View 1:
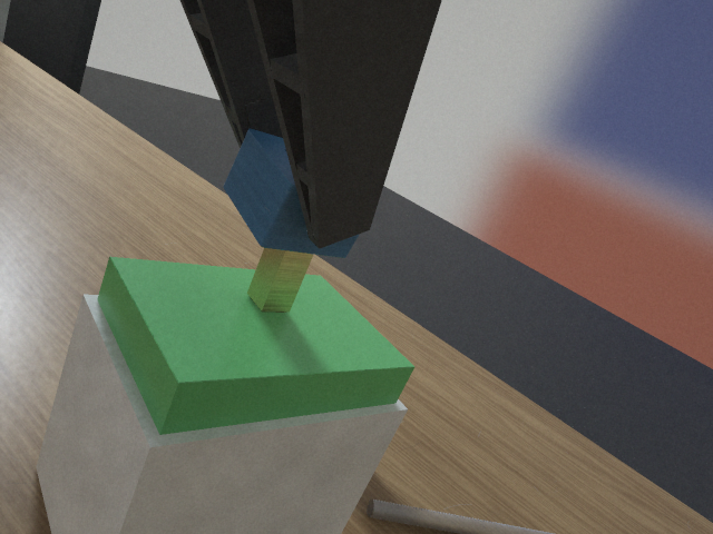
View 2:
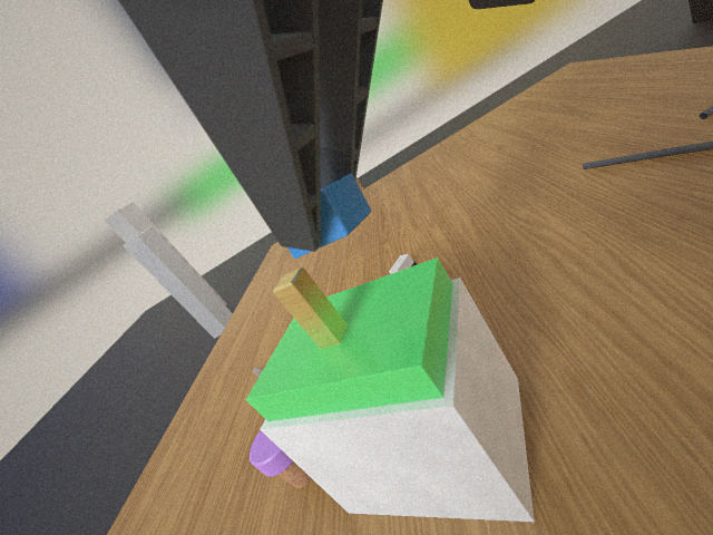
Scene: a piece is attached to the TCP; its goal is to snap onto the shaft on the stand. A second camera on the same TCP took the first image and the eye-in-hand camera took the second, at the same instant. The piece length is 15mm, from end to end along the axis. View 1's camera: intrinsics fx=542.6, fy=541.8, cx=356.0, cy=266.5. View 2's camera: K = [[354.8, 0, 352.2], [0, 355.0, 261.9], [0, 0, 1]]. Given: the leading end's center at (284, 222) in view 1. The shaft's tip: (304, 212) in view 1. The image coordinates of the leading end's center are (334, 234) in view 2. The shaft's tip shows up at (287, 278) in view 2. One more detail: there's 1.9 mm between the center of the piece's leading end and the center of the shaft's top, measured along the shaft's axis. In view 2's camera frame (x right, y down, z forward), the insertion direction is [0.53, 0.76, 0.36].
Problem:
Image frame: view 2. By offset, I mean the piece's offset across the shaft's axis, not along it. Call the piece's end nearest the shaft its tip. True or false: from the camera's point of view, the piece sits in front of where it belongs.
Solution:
False
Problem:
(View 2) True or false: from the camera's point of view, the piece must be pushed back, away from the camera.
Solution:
False
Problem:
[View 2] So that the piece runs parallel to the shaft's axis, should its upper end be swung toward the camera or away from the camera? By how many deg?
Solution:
Toward, 7 degrees
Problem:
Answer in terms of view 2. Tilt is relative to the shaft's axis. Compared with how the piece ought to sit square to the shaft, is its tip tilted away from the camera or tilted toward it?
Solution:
Toward it
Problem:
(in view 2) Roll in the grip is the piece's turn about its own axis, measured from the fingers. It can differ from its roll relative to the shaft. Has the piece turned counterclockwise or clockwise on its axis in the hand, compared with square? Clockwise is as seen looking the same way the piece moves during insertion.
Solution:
Counterclockwise
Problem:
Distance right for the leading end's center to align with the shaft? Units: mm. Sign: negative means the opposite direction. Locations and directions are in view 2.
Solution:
-21.6
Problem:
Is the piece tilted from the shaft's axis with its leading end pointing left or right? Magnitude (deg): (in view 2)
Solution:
Left, 6 degrees
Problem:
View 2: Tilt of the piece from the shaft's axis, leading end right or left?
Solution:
Left
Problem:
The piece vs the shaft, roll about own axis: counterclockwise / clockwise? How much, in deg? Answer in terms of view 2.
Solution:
Clockwise, 1 degree
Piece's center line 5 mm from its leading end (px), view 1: (294, 204)
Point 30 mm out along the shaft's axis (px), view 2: (227, 204)
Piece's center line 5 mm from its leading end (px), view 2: (327, 221)
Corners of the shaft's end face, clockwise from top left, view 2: (283, 275), (300, 267), (290, 282), (273, 288)
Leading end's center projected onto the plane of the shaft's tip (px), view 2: (337, 238)
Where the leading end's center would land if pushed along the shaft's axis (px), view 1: (281, 230)
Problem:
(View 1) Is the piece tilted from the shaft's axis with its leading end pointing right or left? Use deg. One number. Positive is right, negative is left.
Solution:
-5
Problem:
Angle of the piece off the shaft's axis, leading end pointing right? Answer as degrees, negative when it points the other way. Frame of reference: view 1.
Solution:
-5
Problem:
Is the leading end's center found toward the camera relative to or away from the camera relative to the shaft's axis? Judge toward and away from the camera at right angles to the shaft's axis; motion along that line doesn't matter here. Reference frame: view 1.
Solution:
Toward
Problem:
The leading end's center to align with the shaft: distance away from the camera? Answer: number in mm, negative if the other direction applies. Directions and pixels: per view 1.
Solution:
21.4
